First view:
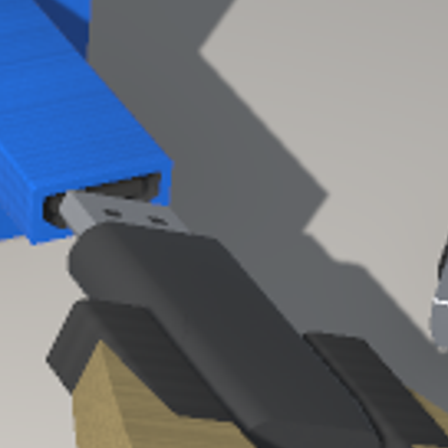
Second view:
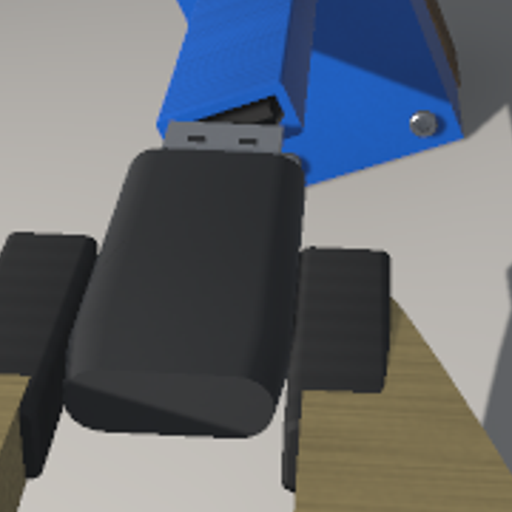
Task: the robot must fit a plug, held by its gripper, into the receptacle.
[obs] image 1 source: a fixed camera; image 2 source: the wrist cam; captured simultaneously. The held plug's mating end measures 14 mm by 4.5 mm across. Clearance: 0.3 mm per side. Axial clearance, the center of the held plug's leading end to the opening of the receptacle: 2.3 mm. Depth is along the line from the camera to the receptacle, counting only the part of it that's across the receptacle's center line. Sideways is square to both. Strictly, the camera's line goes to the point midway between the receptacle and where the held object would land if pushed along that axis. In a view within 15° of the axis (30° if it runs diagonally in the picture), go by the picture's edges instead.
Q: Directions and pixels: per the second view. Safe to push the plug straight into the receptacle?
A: Not yet. Turn the plug 23.2 deg anticlockwise, as seen from its rear end. Then slide it straight in.
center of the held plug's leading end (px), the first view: [109, 213]
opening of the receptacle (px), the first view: [101, 202]
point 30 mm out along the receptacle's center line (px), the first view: [225, 353]
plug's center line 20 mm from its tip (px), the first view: [191, 313]
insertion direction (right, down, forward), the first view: [-0.47, -0.54, 0.69]
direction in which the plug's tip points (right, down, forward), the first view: [-0.47, -0.54, 0.69]
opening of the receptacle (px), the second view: [229, 128]
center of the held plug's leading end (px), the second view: [226, 138]
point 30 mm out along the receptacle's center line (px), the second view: [197, 277]
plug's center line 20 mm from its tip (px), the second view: [205, 233]
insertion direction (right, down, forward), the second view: [0.03, -0.44, 0.90]
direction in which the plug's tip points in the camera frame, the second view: [0.03, -0.44, 0.90]
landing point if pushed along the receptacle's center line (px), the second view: [228, 128]
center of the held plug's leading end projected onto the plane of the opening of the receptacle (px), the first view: [100, 202]
